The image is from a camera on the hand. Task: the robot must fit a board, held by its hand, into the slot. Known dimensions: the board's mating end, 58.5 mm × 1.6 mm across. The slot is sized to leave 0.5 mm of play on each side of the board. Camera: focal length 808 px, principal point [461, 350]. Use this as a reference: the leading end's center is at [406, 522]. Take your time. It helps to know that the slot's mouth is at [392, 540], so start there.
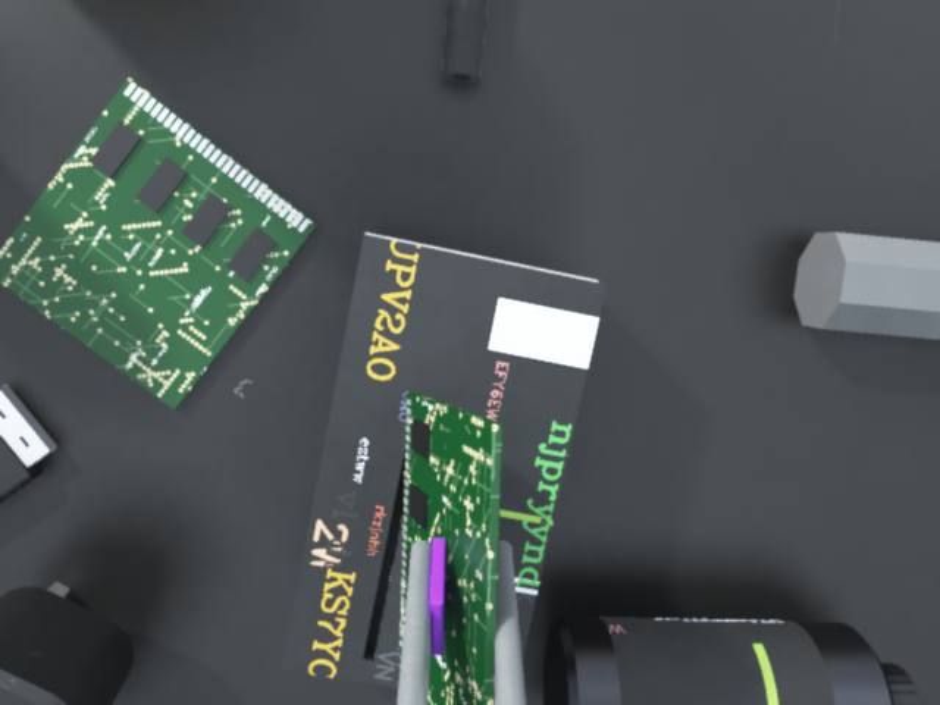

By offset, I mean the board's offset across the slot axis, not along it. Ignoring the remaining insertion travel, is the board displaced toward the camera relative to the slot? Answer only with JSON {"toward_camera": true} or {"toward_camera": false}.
{"toward_camera": true}
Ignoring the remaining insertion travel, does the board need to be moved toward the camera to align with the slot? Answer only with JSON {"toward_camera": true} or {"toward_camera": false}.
{"toward_camera": false}
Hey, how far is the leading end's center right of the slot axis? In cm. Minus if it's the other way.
0.30
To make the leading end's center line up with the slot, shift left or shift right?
Left
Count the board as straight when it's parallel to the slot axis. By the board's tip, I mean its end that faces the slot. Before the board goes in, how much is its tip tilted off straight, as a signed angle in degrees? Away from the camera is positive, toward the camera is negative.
+6.3°
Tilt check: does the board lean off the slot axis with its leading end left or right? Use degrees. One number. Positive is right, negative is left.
-12.3
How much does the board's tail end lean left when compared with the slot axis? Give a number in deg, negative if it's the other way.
-12.3
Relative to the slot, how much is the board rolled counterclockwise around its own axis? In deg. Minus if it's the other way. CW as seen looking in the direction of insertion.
8.8
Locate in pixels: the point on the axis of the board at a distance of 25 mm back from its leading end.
[433, 551]
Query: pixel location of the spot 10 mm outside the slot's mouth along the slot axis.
[391, 556]
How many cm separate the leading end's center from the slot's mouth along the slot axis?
0.51 cm
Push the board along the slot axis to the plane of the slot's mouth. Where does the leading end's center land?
[406, 514]
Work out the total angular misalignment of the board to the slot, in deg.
13.8
